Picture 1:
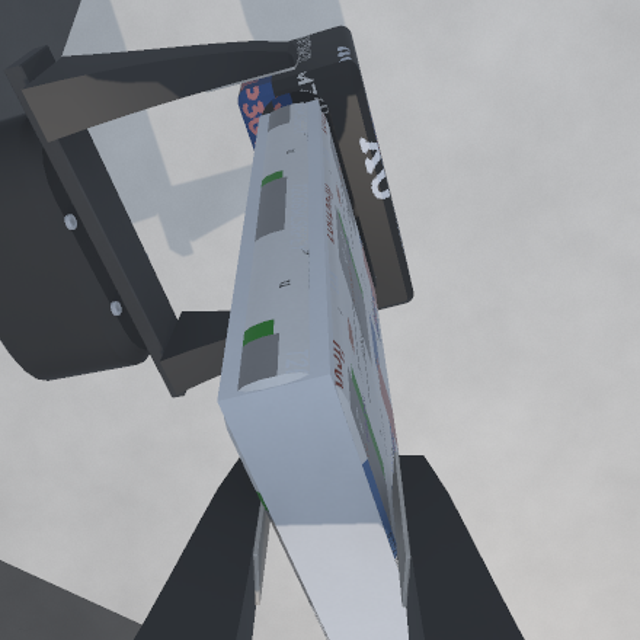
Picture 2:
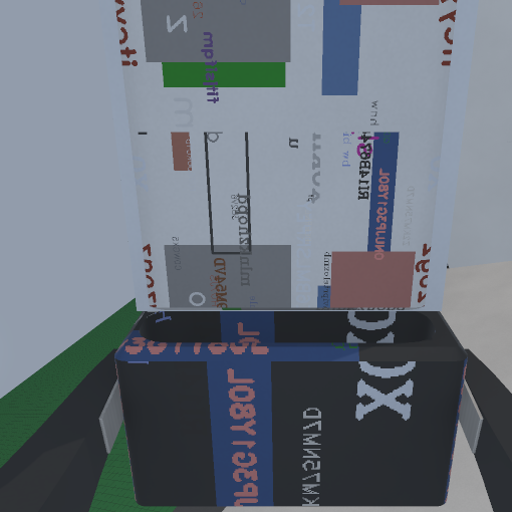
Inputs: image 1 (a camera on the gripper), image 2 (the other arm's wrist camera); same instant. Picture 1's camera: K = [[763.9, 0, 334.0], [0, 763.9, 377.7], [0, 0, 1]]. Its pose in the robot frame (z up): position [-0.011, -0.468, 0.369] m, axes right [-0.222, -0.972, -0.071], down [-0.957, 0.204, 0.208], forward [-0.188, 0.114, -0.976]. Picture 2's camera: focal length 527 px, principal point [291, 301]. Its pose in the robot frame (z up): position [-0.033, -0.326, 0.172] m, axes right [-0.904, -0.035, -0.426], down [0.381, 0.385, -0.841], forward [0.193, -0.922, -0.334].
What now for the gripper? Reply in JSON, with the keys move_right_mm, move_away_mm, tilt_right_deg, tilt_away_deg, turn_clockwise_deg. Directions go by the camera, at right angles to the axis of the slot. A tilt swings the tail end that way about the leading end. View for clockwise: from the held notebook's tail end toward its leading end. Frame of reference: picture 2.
{"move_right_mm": 0.0, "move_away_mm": 0.0, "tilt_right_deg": 0, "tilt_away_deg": 0, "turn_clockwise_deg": 0}

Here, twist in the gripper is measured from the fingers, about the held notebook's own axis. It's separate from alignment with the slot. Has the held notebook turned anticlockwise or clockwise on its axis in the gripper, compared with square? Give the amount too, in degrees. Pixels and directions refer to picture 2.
anticlockwise, 16°
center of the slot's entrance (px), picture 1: [322, 209]
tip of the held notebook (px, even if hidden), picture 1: [323, 219]
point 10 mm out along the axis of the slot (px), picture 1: [323, 223]
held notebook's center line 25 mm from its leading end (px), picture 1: [324, 257]
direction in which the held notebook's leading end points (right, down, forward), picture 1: [-0.03, -0.60, 0.80]
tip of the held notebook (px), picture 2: [287, 297]
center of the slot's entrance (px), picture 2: [287, 323]
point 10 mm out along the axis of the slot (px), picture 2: [287, 287]
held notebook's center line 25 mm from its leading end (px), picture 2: [286, 197]
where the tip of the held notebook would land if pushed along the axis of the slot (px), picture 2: [287, 323]
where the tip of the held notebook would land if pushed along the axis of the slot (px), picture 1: [322, 209]

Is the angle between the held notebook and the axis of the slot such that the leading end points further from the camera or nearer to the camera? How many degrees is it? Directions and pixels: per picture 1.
0°
